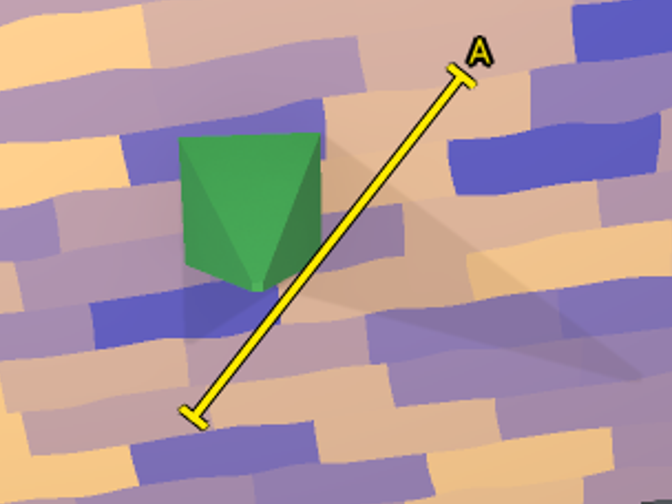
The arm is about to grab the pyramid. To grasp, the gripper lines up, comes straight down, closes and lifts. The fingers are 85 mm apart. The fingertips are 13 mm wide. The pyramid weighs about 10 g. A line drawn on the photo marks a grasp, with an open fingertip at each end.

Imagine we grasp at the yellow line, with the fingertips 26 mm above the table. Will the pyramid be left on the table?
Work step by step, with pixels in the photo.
Open fingertips: (193, 417) and (461, 75)
Way in: clear.
The fingers overlap it by 7 mm from their tips.
They meet a corner or a slope.
That's too steep for friction to hold.
Answer: Yes
